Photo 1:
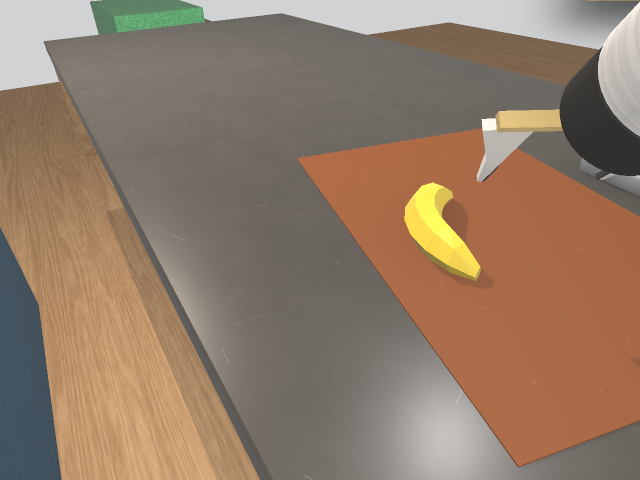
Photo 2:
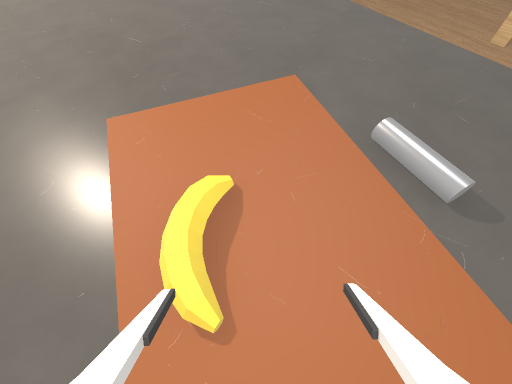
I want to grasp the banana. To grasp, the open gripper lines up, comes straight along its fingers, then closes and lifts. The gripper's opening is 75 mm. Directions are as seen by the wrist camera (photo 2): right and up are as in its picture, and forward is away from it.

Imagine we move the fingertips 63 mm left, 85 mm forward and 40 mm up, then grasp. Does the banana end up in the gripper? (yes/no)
no

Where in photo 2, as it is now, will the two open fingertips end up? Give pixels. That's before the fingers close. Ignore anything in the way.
(130, 198) and (225, 195)

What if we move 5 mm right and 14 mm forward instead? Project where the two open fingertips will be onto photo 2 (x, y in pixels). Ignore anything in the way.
(193, 281) and (343, 276)

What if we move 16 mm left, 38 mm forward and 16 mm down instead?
(169, 293) and (294, 290)

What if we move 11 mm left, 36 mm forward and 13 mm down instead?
(176, 289) and (303, 286)
